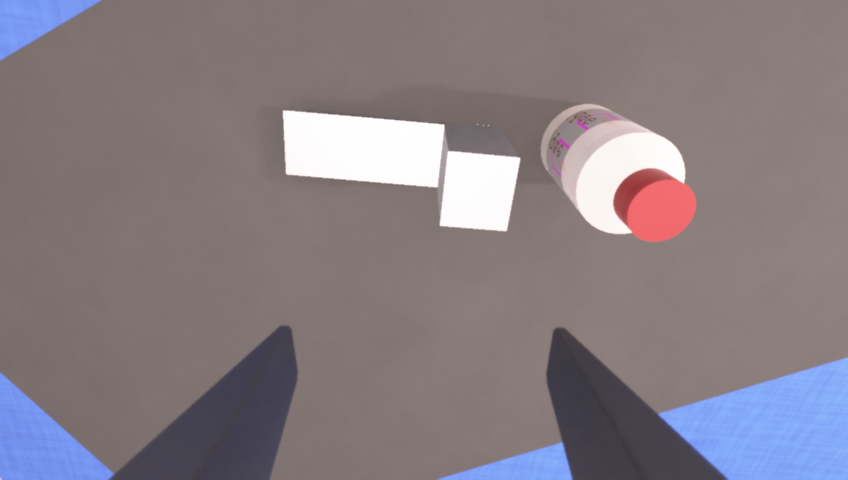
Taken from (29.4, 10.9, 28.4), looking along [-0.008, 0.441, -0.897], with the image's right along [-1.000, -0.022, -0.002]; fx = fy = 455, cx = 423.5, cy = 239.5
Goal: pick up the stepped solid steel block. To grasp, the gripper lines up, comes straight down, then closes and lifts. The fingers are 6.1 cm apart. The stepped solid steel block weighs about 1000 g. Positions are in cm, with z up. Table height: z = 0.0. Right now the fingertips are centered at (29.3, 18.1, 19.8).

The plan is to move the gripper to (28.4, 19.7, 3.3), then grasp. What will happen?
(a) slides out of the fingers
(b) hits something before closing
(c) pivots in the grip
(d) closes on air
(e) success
b

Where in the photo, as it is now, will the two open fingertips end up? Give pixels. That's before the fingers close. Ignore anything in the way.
(385, 184) and (490, 185)
